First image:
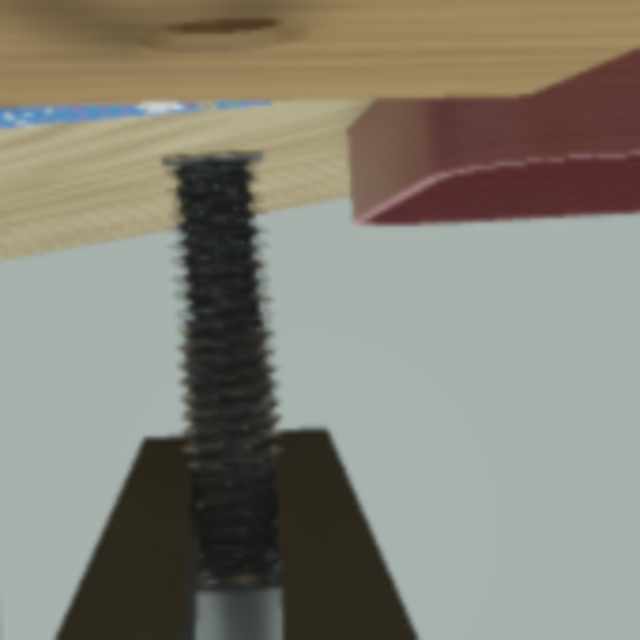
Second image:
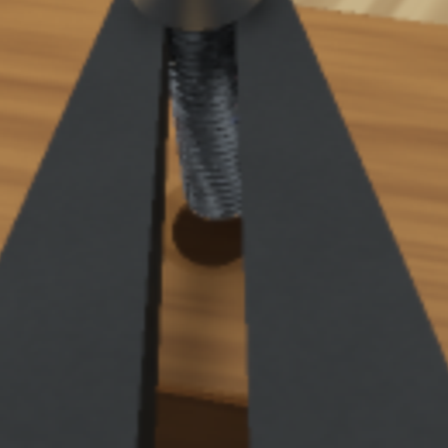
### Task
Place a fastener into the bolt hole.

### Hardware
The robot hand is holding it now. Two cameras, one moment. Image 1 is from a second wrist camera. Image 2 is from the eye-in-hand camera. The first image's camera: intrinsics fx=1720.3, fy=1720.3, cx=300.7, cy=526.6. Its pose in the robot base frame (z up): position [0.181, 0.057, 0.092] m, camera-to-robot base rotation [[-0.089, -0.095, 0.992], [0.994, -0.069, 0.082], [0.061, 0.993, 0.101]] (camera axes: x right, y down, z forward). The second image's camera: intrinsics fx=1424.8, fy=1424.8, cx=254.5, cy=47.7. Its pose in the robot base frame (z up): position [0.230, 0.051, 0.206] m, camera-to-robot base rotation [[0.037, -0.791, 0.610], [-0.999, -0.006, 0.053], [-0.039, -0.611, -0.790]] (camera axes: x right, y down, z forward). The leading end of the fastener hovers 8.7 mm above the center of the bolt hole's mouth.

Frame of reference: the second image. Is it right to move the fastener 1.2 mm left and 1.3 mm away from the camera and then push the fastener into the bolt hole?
No. Tilt the fastener's back end 4° toward the camera, pivoting on its tip. Then make that move, and push it straight in.
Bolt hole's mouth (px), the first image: (223, 36)
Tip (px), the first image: (212, 154)
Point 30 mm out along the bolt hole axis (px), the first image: (249, 439)
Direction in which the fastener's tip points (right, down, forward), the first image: [-0.07, -0.98, -0.18]
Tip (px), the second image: (221, 191)
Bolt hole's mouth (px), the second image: (213, 224)
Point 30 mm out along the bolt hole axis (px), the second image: (193, 61)
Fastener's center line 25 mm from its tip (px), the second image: (203, 32)
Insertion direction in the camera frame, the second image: [0.04, 0.61, 0.79]
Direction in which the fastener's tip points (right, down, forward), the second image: [0.05, 0.67, 0.74]
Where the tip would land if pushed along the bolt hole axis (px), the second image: (225, 233)
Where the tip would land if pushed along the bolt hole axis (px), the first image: (204, 34)
